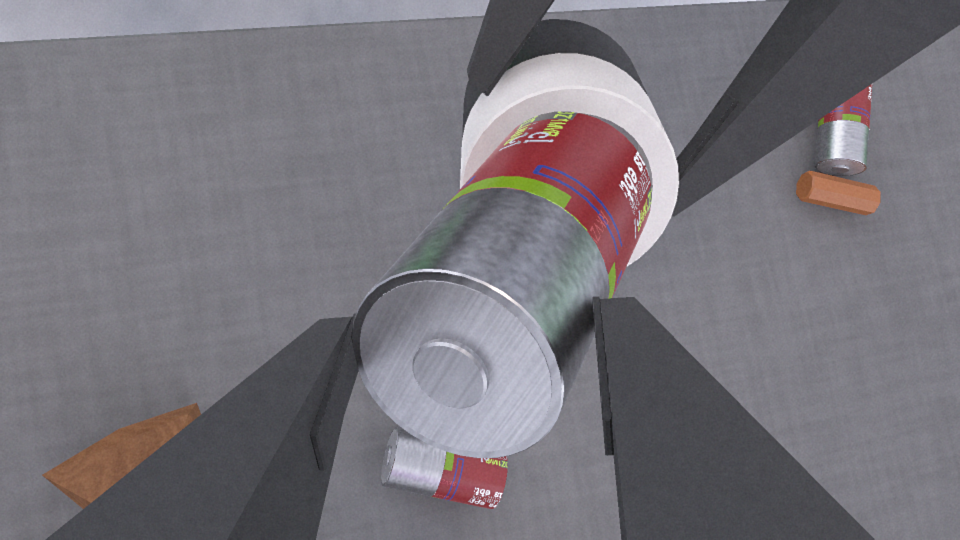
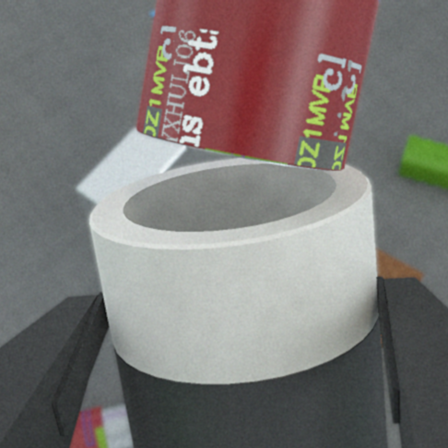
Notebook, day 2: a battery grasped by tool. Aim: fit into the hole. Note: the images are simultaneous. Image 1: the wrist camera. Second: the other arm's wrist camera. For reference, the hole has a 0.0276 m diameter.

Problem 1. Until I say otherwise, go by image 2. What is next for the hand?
Tilt the battery's back end 18 degrees left and 10 degrees to the near side, pivoting on its tip. Shift the battery 2.0 mm left and 2.8 mm to the far side. Then push it straight in.
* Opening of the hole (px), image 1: (569, 192)
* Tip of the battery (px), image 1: (570, 189)
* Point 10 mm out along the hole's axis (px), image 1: (574, 219)
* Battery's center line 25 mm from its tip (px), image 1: (521, 264)
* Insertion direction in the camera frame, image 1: [0.00, -0.51, 0.86]
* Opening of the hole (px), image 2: (229, 194)
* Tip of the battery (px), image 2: (239, 151)
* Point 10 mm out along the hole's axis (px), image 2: (219, 117)
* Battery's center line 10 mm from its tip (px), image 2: (255, 69)
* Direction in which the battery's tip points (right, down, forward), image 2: [-0.18, 0.97, 0.18]
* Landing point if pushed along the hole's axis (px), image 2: (245, 198)
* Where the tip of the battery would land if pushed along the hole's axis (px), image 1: (567, 173)
